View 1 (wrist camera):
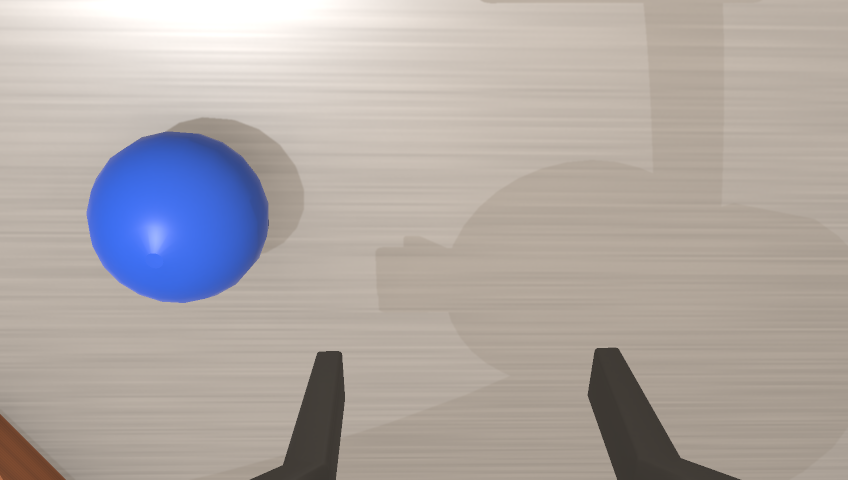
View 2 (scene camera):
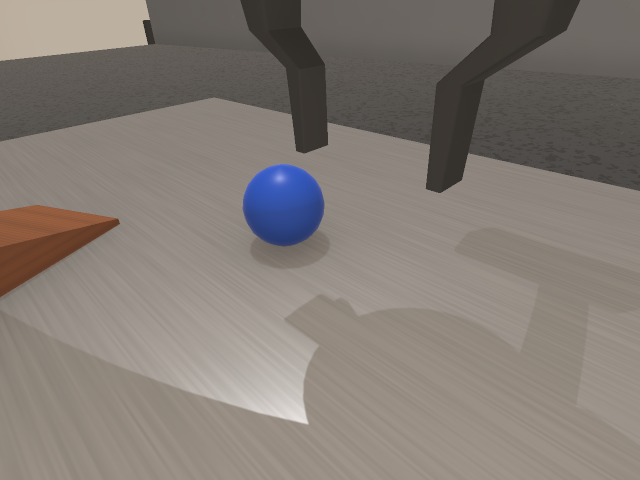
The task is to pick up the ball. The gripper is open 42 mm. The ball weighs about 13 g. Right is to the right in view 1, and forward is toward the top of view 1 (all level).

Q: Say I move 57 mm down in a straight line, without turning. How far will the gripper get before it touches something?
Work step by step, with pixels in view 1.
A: Path of the gripper's tip: (467, 375) to (448, 219)
Height above the table: 52 mm to -5 mm
After 53 mm, a finger hits the table at (556, 208).
Answer: About 53 mm
